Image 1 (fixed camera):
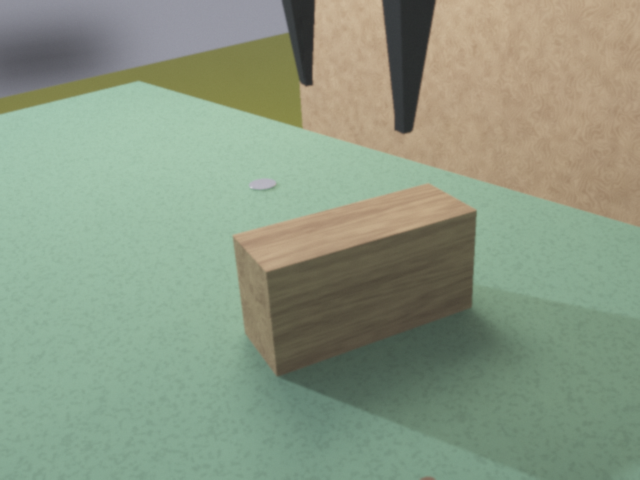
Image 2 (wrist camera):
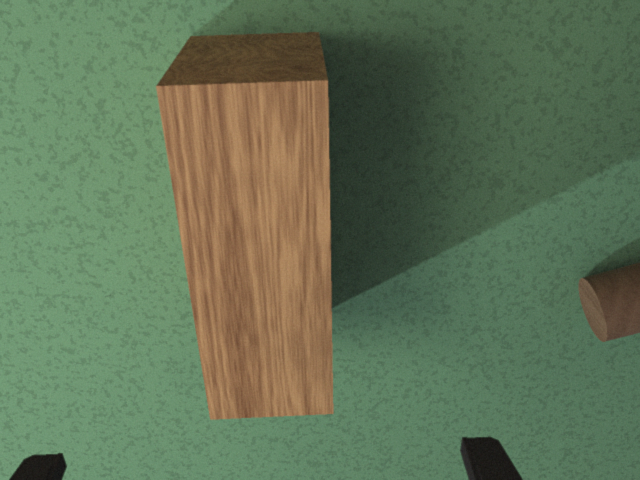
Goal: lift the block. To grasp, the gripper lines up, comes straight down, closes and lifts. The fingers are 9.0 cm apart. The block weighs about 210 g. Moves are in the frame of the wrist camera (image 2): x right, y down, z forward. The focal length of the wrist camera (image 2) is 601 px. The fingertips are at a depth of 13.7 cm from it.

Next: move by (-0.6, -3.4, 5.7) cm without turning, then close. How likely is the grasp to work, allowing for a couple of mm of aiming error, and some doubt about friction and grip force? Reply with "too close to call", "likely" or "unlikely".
too close to call

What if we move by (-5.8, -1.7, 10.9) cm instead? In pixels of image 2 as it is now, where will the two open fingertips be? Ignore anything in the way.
(35, 319) and (257, 312)

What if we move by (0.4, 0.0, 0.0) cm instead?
(82, 459) and (477, 443)
